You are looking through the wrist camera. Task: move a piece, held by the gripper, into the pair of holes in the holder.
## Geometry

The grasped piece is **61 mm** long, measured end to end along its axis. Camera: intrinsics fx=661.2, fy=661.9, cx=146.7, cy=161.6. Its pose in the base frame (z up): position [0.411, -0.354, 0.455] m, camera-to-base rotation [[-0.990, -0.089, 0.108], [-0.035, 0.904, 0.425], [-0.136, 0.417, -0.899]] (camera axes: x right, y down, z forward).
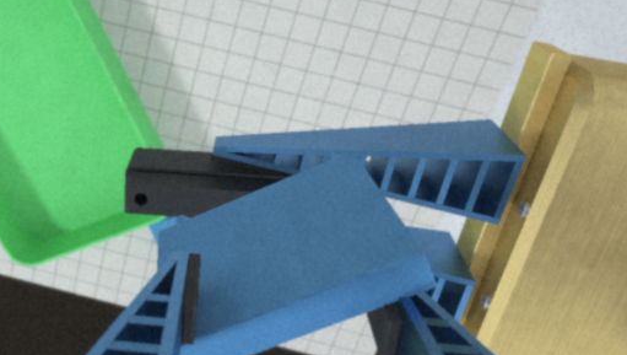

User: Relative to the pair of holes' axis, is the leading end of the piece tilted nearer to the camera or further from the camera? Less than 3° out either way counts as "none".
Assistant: none

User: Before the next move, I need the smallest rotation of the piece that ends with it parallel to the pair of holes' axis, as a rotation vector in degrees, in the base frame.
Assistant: [-1, 5, 0]
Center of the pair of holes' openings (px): (207, 204)

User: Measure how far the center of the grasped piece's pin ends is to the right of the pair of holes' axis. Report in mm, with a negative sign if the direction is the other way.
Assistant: 14

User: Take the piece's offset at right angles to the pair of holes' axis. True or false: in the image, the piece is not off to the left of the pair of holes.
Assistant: True
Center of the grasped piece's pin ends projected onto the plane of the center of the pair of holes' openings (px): (252, 153)

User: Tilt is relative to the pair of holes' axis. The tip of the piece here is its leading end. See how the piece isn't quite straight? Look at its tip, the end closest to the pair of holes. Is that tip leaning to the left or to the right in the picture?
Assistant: Left

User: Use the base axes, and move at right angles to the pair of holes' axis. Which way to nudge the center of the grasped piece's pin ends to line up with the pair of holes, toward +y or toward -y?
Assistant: +y
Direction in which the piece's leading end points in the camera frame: [0.04, -0.37, 0.93]

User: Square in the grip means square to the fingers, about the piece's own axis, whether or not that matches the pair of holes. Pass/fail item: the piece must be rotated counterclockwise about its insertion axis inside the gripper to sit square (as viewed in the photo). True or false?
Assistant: False

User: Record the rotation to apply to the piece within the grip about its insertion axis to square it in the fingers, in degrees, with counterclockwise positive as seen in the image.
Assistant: -27.2°

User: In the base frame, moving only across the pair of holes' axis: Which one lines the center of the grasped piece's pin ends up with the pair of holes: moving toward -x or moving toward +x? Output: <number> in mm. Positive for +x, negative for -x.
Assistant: 13

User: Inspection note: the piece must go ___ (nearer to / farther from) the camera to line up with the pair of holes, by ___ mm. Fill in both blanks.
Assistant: Farther from, 18 mm

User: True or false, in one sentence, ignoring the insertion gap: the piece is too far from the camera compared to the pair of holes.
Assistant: False, it is not too far from the camera.
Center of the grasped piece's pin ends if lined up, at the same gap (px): (202, 246)

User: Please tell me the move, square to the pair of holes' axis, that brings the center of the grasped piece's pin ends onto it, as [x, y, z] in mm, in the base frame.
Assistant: [12.7, 19.1, 0.9]
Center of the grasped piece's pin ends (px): (254, 190)

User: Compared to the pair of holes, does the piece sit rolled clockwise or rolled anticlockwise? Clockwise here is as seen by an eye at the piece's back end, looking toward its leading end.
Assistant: Anticlockwise

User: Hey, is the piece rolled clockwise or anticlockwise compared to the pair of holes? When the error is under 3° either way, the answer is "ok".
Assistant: Anticlockwise
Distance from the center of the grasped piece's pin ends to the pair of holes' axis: 23 mm
